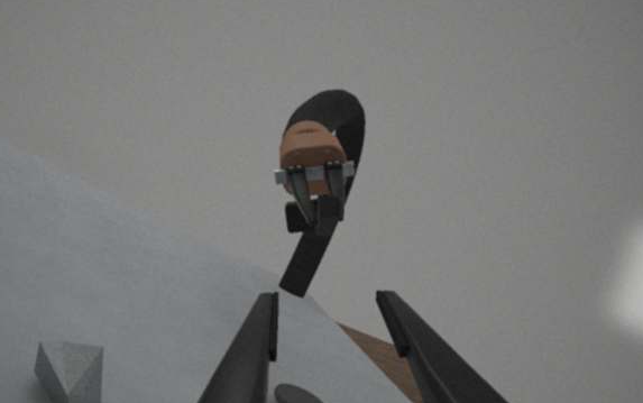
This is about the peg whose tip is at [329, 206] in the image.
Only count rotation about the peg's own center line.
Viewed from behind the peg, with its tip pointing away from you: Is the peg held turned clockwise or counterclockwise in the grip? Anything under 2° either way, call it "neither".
counterclockwise
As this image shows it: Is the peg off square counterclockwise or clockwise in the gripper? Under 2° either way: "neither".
clockwise
